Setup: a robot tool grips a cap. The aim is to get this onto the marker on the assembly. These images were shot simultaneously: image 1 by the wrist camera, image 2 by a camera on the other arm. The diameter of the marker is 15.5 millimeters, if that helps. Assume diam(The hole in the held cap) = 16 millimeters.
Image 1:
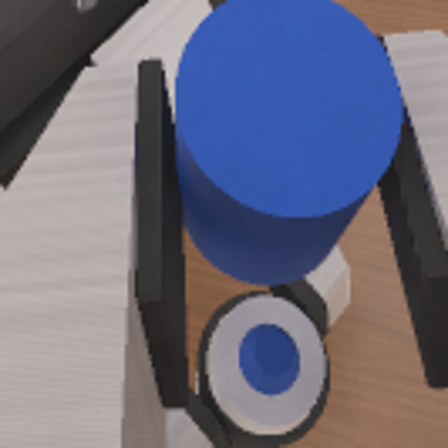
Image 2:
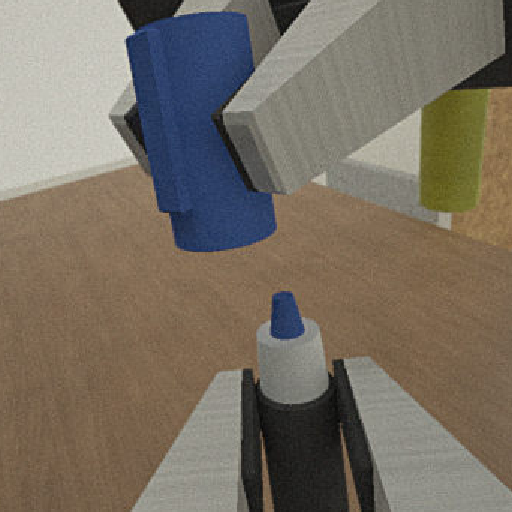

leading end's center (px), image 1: (260, 191)
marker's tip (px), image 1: (273, 353)
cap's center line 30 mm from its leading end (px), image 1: (281, 116)
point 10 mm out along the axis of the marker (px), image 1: (279, 345)
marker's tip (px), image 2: (282, 295)
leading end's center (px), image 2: (226, 235)
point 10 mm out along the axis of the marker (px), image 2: (277, 251)
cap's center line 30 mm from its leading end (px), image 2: (197, 67)
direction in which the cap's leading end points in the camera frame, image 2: [0.16, 0.97, 0.21]
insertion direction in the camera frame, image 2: [0.15, 0.97, 0.21]
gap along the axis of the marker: 18.0 mm
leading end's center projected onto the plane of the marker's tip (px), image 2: (240, 324)
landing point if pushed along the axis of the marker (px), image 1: (253, 221)

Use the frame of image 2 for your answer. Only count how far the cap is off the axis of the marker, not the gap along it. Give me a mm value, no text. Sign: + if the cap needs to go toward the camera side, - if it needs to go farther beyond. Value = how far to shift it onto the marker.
-10.9

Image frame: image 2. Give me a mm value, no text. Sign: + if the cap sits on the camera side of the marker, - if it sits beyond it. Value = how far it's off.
10.9

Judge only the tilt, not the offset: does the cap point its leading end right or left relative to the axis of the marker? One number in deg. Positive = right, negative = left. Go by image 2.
1

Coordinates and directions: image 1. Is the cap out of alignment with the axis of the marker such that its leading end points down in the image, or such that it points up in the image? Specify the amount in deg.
0 degrees
